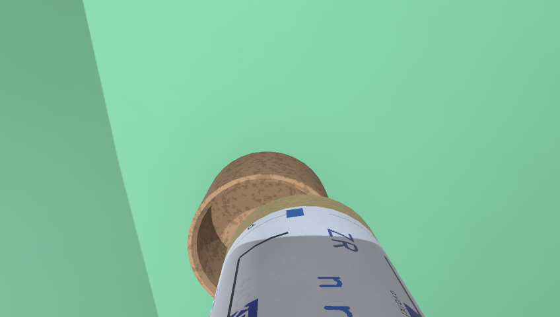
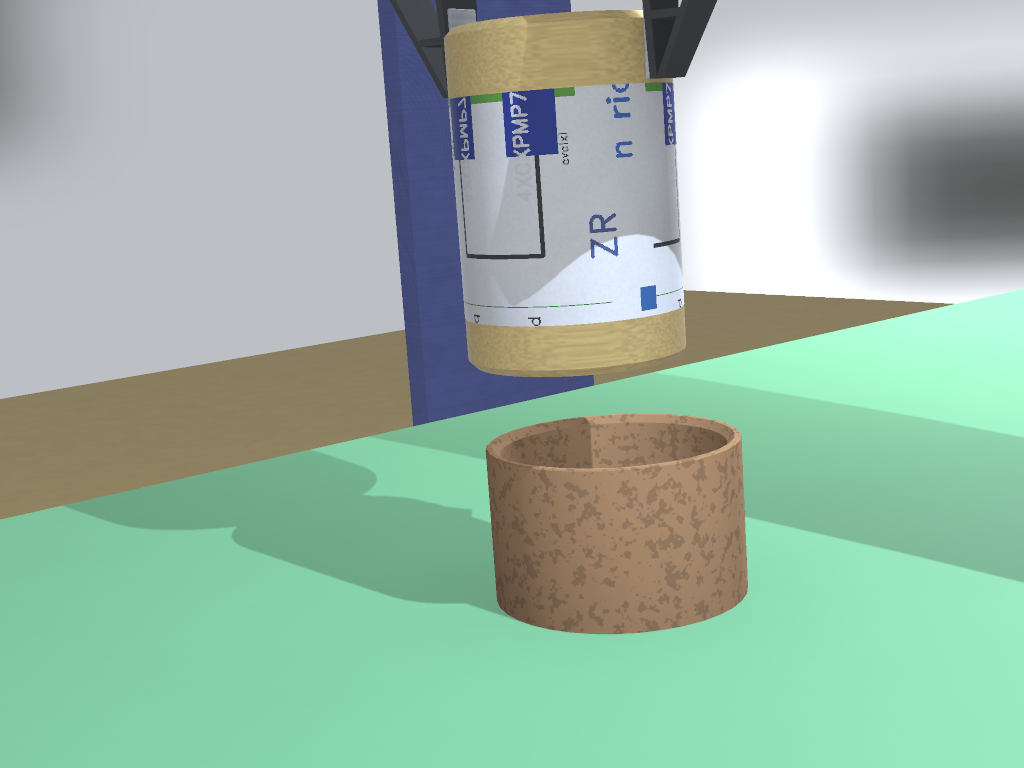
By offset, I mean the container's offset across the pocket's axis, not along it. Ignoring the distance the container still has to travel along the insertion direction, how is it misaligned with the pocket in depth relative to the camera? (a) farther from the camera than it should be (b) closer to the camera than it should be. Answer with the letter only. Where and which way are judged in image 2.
b
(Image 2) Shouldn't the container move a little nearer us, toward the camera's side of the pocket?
No
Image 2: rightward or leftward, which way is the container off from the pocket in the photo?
leftward
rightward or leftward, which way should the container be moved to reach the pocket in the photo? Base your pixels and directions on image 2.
rightward
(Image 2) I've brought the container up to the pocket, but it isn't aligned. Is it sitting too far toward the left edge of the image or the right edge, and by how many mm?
The left edge, 8.0 mm
